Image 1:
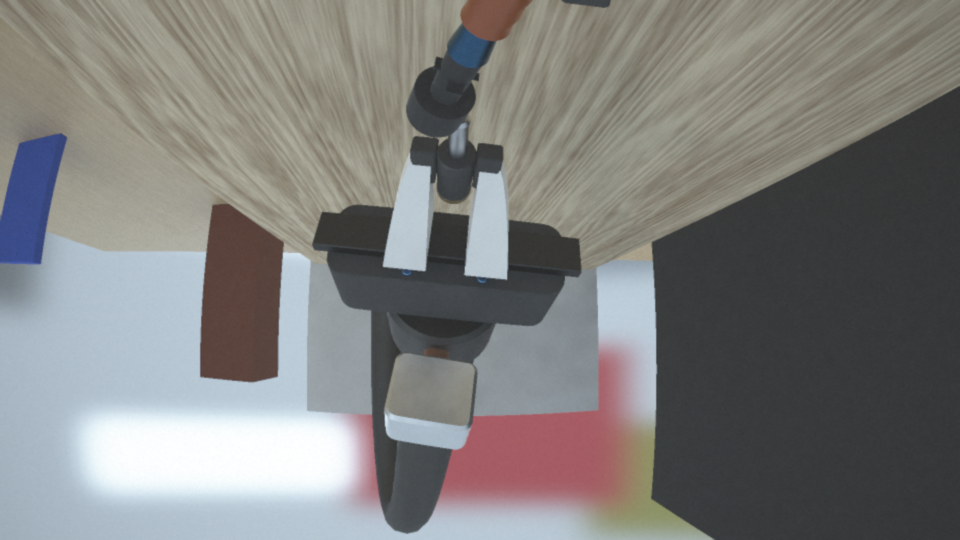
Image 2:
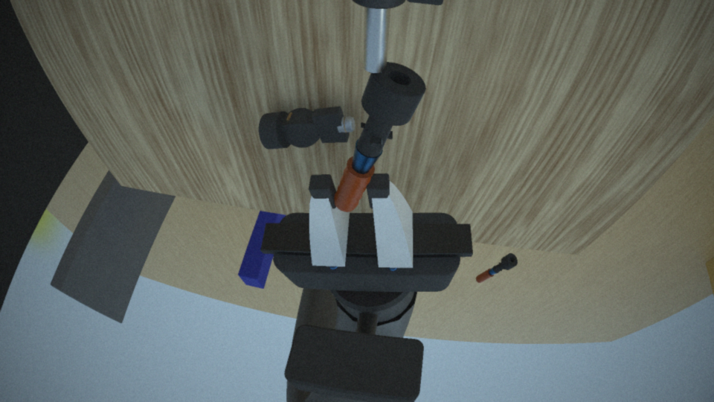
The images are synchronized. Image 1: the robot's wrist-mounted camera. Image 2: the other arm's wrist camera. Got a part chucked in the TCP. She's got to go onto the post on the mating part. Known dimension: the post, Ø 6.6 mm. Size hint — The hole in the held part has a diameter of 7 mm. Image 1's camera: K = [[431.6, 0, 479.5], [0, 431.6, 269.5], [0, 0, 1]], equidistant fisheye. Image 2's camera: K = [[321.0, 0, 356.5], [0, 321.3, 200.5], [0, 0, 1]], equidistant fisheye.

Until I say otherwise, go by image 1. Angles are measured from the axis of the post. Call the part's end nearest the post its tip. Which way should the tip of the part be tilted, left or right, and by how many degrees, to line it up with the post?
Right, 14.4 degrees
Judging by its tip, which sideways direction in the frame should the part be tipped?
Right
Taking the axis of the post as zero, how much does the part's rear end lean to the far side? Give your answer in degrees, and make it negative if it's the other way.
-4.3
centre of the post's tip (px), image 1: (460, 117)
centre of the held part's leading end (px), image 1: (434, 111)
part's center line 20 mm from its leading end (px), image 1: (454, 75)
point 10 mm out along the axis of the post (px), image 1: (462, 98)
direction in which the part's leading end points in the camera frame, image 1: [-0.34, 0.13, 0.93]
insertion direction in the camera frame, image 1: [-0.09, 0.22, 0.97]
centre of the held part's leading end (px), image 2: (399, 77)
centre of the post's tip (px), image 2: (374, 69)
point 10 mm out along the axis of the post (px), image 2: (373, 95)
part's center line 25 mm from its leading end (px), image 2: (374, 134)
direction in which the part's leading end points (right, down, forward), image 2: [0.26, -0.53, -0.81]
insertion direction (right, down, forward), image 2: [0.00, -0.52, -0.86]
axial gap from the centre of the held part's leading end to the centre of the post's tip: 2 mm
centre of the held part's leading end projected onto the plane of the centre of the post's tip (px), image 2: (400, 71)
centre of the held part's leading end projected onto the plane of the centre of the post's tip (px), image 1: (434, 116)
